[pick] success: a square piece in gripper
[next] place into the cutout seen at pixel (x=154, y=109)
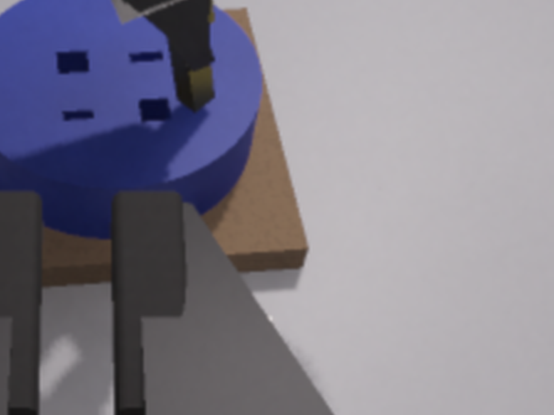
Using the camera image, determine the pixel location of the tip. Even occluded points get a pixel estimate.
(196, 100)
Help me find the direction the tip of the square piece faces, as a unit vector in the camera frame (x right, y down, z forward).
[0.20, 0.53, 0.82]
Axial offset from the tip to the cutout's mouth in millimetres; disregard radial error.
2 mm
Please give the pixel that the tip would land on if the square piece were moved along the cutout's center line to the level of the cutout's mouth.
(195, 105)
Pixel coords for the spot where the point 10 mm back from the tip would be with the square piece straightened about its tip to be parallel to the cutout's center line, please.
(198, 73)
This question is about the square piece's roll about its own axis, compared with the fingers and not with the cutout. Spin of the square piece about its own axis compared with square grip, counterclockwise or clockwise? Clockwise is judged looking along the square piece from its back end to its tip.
counterclockwise
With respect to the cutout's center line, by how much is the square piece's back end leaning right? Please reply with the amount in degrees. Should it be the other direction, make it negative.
-10
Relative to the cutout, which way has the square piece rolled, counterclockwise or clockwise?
counterclockwise
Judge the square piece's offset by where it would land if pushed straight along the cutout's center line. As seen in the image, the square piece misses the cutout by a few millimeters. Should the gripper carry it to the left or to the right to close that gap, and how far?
To the left, 11 mm
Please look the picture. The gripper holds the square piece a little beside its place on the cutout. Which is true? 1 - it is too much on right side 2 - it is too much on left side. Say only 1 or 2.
1
